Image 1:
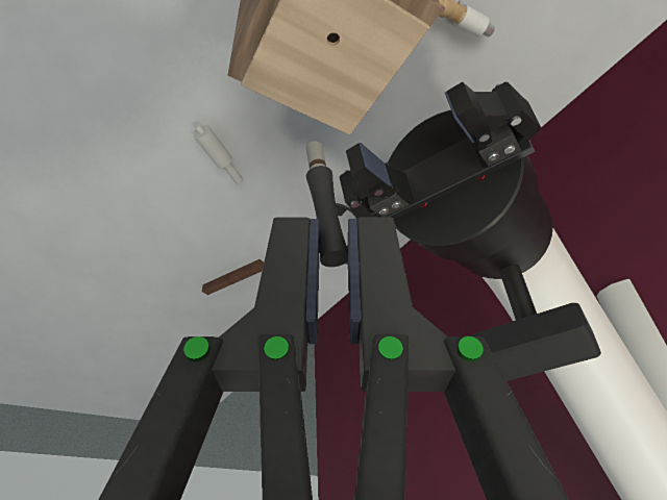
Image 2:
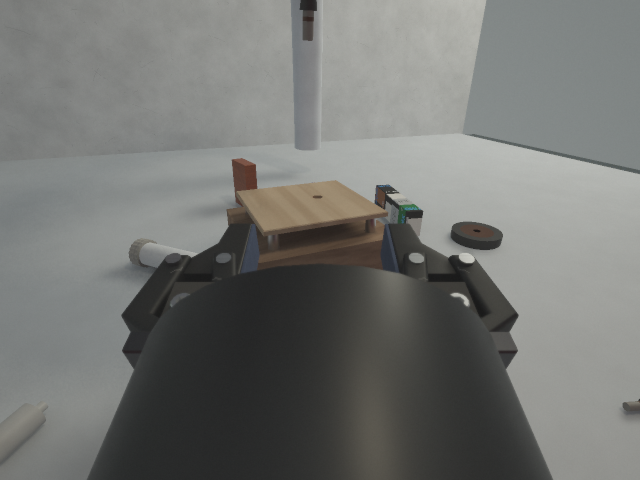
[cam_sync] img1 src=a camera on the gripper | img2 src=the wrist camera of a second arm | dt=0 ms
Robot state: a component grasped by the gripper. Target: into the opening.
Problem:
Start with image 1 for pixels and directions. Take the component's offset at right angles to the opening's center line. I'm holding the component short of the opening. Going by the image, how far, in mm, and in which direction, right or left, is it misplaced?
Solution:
9.0 mm, left
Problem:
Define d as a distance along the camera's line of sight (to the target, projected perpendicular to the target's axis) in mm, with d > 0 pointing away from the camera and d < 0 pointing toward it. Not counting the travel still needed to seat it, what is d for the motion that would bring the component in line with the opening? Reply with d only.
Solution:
4.4
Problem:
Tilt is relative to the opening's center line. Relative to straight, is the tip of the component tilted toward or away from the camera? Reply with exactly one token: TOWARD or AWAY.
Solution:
TOWARD
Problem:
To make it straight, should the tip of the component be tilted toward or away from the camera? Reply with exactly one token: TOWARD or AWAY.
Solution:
AWAY
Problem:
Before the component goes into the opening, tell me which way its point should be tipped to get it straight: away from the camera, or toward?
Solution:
Away
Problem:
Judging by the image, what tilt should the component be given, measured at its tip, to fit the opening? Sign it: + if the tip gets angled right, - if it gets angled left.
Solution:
5.9°
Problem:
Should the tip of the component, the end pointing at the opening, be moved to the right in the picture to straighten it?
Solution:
Yes
